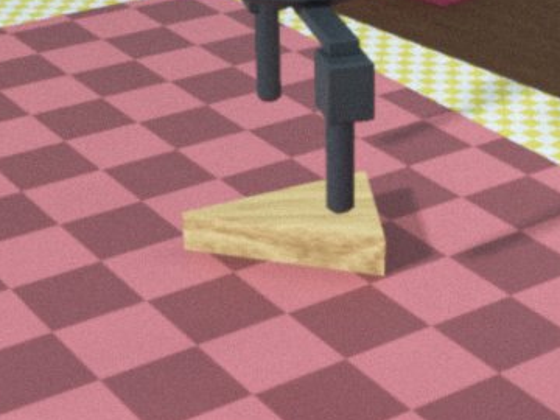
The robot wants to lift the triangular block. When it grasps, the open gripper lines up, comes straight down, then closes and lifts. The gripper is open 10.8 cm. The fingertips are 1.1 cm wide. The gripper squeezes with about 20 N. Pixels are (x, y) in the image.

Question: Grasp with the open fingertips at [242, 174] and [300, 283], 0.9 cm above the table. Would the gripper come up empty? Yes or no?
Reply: No
